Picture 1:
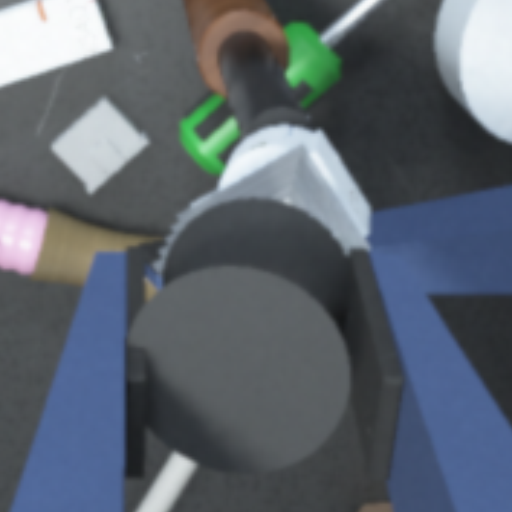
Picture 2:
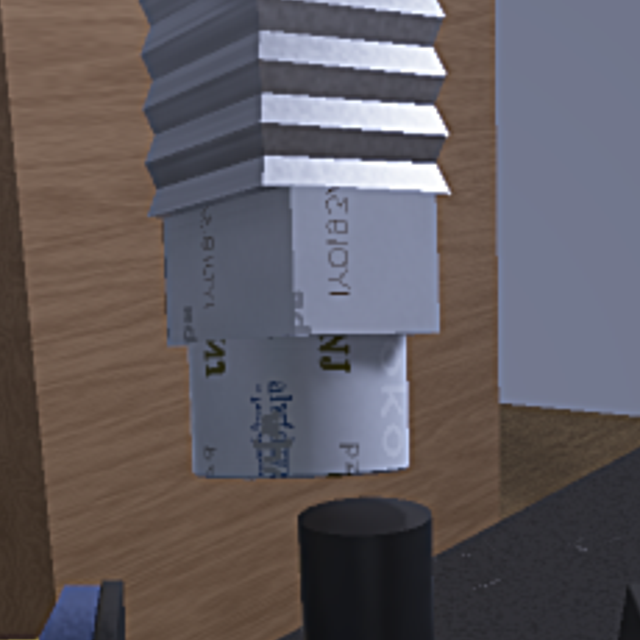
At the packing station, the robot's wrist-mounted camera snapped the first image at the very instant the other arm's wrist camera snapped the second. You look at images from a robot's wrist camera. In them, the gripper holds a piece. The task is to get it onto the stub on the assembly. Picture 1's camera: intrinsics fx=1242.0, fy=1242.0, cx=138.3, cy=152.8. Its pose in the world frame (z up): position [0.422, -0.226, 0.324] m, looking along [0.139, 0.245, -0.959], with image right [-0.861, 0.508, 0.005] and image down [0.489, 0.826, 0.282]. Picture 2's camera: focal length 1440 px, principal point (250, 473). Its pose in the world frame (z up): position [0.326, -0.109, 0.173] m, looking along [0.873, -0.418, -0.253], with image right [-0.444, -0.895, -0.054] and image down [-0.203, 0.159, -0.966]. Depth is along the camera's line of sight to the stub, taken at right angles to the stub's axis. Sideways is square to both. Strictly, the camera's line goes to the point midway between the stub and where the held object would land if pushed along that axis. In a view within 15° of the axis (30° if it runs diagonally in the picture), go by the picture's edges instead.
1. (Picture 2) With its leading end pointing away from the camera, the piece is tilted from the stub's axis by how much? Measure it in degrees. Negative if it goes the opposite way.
-11.2
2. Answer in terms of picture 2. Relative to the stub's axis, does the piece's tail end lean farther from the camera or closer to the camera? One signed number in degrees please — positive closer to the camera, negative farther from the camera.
-11.2
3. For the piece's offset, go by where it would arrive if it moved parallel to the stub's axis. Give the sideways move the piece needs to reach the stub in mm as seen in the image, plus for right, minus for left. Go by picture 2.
+5.3 mm
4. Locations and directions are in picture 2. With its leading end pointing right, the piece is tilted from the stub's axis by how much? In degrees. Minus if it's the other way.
-0.5
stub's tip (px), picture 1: (280, 143)
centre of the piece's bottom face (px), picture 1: (285, 183)
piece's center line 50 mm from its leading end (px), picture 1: (251, 311)
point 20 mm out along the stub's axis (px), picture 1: (296, 182)
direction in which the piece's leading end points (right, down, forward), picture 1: [0.19, -0.27, 0.94]
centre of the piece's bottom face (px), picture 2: (300, 471)
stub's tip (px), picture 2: (364, 515)
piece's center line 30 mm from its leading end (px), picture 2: (288, 115)
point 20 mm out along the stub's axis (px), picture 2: (356, 282)
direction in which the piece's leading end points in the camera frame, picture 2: [0.04, 1.00, 0.06]
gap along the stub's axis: 4.2 mm
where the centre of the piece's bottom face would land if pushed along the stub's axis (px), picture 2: (303, 518)
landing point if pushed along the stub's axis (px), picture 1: (282, 175)
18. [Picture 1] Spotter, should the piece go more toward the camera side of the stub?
Yes
